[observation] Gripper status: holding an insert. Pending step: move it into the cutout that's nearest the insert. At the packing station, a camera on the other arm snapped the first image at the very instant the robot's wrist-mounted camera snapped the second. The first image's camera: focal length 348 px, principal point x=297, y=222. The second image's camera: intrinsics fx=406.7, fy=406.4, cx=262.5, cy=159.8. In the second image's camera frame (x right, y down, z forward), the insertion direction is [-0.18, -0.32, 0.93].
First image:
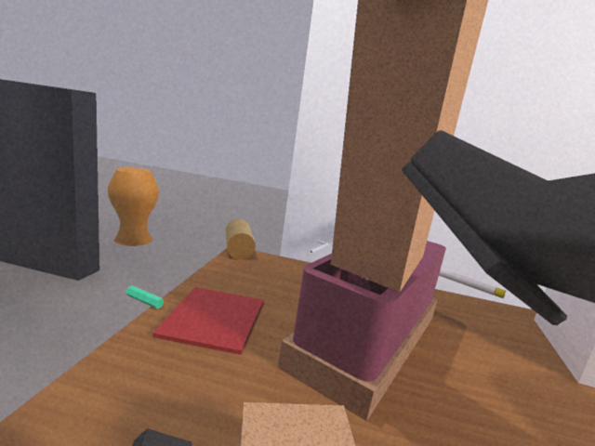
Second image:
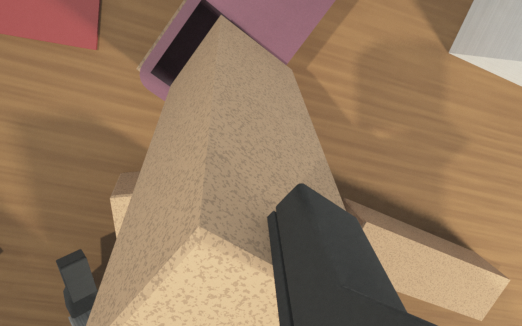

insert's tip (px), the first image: x=377, y=261
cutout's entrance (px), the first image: x=360, y=270
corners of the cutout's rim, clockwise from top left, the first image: x=312, y=268, x=344, y=252, x=405, y=273, x=380, y=295
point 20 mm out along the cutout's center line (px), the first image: x=366, y=240
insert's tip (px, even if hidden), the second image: x=231, y=76
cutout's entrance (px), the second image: x=213, y=64
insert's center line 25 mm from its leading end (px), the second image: x=231, y=96
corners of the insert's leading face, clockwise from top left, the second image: x=221, y=17, x=288, y=69, x=239, y=127, x=174, y=84
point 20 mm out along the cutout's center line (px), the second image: x=216, y=68
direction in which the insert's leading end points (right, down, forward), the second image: [-0.07, -0.52, 0.85]
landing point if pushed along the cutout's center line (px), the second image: x=229, y=74
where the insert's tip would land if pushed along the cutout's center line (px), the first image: x=374, y=275
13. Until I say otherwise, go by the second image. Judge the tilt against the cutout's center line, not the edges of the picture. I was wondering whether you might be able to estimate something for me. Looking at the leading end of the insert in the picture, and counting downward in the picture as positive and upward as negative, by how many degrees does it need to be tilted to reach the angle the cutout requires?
+13°
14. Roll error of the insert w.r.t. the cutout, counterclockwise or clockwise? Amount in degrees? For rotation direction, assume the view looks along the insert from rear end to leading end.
1° counterclockwise
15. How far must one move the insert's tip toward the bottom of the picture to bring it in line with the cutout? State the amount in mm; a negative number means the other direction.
-5
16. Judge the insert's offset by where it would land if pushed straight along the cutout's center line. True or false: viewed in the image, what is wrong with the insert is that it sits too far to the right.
True
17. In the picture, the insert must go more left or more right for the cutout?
More left
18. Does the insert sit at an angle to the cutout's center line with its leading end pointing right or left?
right
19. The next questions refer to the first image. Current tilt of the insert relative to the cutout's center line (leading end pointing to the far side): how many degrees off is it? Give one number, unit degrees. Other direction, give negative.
14
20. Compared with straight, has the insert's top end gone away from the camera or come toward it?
Toward
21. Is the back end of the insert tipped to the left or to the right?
left
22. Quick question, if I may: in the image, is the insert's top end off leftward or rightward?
It is off 2° leftward.
